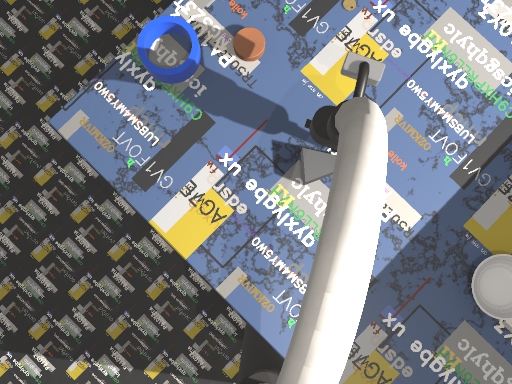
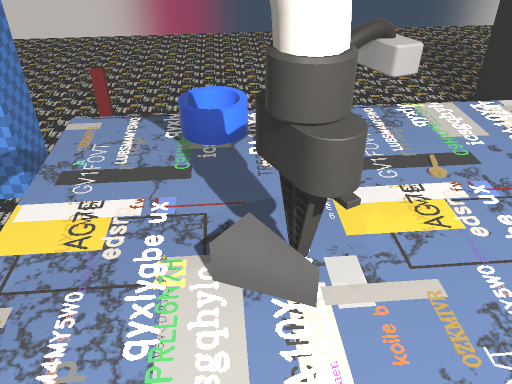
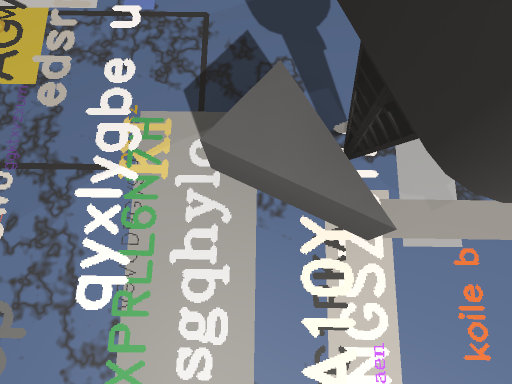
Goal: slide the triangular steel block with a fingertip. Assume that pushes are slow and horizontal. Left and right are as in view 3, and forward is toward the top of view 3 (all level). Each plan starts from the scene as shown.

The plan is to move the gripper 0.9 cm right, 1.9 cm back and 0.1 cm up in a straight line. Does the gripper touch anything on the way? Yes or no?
No

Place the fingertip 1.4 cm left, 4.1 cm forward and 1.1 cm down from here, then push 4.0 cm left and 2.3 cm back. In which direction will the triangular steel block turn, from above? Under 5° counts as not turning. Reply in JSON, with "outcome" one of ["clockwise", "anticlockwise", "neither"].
{"outcome": "anticlockwise"}

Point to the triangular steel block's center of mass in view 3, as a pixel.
[286, 155]

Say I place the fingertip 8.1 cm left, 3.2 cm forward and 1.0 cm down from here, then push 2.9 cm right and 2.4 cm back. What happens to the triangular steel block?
It slides along with almost no turn.

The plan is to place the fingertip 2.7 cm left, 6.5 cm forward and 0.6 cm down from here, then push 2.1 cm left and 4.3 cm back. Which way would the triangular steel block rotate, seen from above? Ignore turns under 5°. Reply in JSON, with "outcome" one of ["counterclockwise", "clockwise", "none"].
{"outcome": "counterclockwise"}

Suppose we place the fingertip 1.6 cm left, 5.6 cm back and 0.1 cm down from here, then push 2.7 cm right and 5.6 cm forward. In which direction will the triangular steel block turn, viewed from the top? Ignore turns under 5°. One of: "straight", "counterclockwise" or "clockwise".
counterclockwise

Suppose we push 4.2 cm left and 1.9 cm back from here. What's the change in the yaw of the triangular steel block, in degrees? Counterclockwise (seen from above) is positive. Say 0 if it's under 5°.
-28

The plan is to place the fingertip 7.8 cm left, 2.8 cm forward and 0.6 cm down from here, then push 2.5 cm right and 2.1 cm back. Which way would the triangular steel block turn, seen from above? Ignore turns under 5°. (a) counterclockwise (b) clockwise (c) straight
c

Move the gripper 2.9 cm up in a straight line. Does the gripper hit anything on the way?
No

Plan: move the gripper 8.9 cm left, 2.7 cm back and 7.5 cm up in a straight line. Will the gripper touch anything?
Yes.

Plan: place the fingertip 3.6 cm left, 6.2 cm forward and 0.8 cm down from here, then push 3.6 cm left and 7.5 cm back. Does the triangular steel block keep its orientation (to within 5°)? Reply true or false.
false

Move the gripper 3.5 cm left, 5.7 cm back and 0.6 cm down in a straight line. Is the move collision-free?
No

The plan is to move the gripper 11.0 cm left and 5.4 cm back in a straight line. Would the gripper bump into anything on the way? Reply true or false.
true

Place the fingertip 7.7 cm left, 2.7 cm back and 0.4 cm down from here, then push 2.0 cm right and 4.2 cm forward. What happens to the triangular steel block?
It slides, and turns clockwise by about 45° (seen from above).
